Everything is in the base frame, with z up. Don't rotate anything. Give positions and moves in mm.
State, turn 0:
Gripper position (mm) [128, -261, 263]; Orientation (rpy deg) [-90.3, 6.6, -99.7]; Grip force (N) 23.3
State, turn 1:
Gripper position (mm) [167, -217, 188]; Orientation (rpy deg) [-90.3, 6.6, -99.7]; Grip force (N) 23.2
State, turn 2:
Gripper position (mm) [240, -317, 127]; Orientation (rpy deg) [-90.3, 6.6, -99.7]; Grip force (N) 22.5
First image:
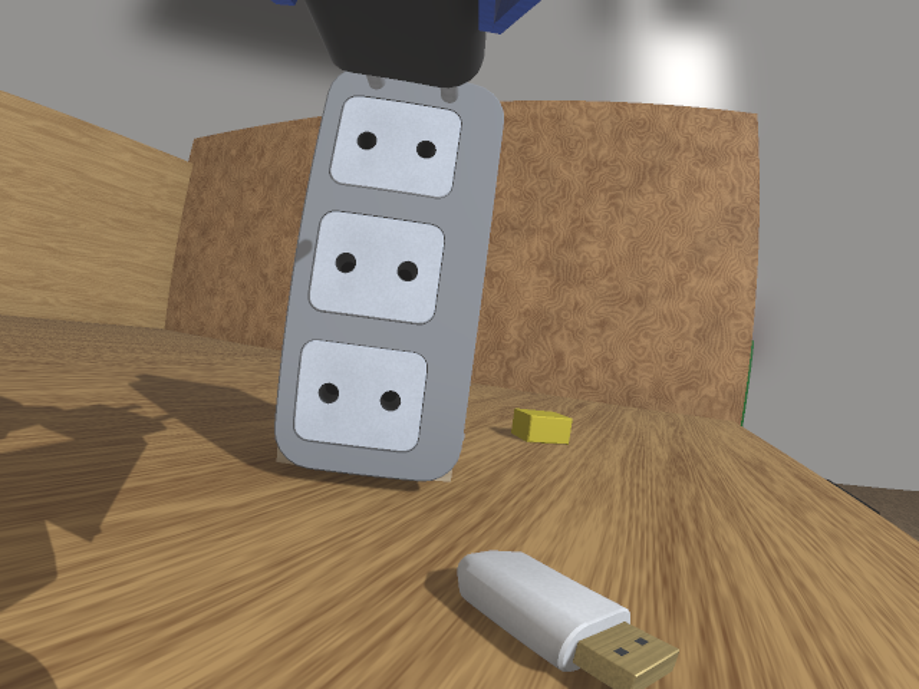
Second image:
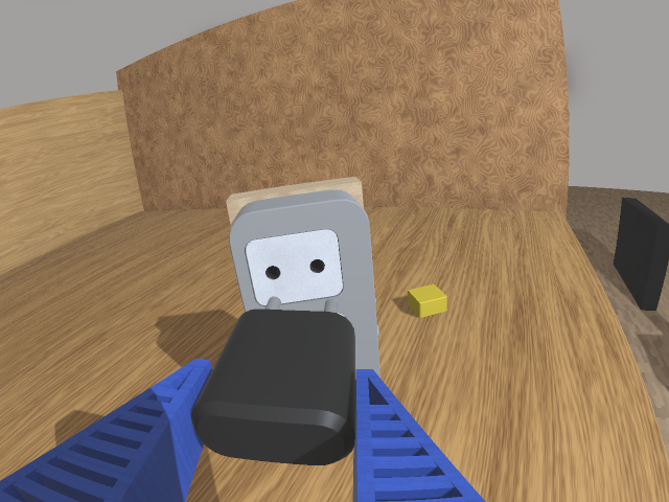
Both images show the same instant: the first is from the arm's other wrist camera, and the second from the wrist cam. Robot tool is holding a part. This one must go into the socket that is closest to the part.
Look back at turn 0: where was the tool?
[128, -261, 263]
